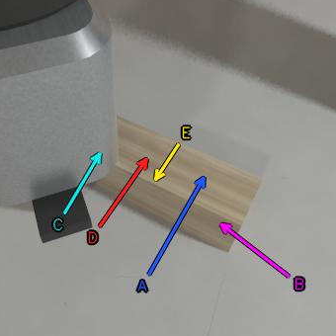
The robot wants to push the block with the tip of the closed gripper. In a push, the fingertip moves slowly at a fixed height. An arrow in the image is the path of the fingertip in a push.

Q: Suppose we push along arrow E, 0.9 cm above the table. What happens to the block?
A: It slides, and turns counterclockwise by about 15° (seen from above).
